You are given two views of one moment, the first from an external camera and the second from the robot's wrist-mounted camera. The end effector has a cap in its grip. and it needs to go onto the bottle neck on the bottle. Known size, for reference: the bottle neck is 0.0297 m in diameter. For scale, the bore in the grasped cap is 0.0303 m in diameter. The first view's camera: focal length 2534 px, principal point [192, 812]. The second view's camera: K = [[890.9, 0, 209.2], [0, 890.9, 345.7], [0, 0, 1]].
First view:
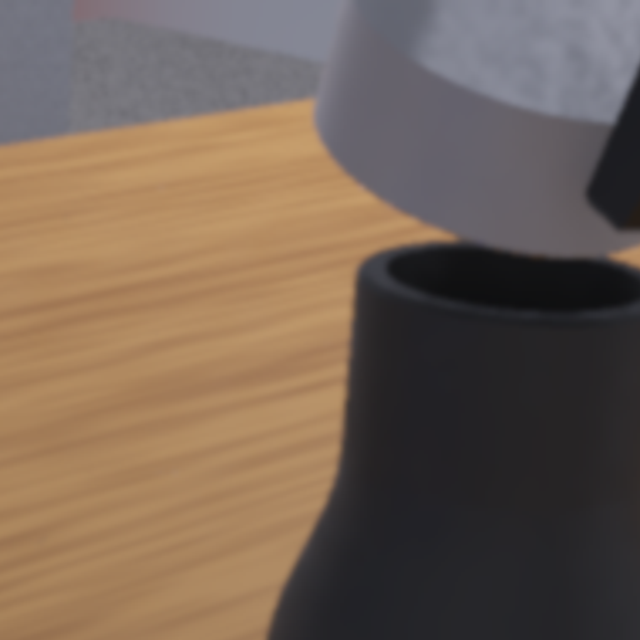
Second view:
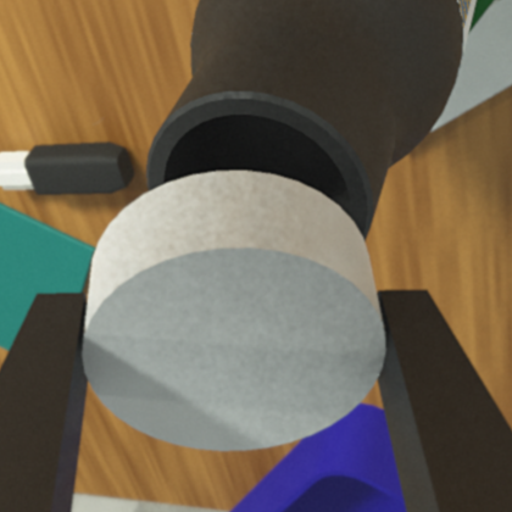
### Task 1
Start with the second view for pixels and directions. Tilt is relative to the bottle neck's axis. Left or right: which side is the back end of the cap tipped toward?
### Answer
Right
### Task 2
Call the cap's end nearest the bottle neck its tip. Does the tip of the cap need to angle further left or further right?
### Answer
Further right
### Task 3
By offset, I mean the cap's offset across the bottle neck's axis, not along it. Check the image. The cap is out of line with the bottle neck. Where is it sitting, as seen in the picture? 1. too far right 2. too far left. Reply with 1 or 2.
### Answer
1
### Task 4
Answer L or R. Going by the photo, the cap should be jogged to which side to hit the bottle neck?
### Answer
L
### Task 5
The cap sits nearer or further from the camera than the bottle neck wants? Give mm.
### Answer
Further, 4 mm.
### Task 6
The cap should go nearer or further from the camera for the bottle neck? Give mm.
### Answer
Nearer, 4 mm.
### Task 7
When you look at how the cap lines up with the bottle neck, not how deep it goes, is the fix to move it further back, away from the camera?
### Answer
No
